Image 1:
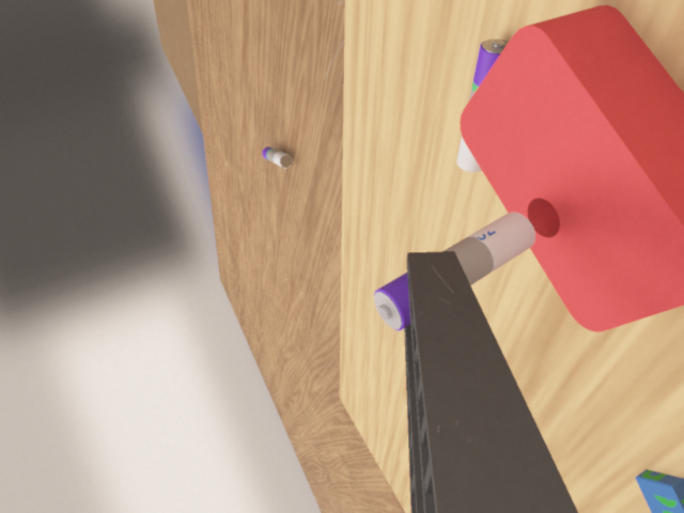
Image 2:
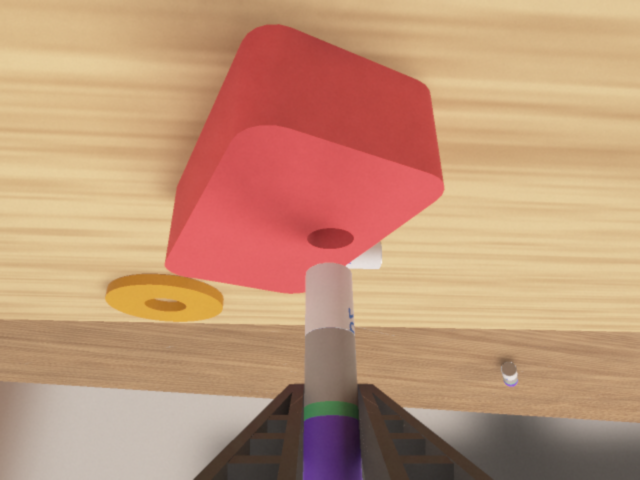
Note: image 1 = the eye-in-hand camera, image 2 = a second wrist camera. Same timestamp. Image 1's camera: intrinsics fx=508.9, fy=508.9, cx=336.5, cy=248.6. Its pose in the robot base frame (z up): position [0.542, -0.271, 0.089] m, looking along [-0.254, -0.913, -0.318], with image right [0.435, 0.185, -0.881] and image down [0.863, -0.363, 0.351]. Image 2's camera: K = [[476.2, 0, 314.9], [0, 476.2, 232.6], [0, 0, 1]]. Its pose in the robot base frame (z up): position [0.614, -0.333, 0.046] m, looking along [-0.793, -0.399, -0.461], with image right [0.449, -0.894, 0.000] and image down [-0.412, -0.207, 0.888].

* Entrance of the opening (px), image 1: (543, 217)
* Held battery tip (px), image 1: (519, 229)
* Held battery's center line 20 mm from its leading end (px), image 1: (463, 263)
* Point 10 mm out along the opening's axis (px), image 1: (514, 230)
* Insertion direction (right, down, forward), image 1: [0.88, -0.35, 0.32]
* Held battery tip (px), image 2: (328, 273)
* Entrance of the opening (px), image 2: (330, 239)
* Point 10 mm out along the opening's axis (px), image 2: (331, 278)
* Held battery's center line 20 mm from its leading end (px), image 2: (330, 358)
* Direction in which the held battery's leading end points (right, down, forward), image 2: [0.00, -0.82, 0.57]
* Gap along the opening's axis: 9 mm
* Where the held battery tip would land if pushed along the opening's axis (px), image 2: (328, 237)
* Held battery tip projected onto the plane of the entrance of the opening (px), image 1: (545, 218)
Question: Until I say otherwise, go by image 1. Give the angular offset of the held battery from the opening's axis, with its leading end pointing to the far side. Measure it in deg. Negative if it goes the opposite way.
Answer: 4.3
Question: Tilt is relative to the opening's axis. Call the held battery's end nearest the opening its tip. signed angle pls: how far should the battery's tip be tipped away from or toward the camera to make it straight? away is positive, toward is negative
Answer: -4.3°
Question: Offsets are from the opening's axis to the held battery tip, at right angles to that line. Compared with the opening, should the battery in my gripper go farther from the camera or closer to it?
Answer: It should go farther from the camera.
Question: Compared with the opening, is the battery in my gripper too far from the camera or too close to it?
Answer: It's too close to the camera.
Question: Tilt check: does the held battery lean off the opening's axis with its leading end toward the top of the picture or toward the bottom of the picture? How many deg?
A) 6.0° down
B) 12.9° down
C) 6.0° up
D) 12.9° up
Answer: C
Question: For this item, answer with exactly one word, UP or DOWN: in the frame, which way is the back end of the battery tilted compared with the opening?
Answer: DOWN
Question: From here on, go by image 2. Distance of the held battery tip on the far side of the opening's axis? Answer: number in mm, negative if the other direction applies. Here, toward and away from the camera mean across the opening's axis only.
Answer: -1
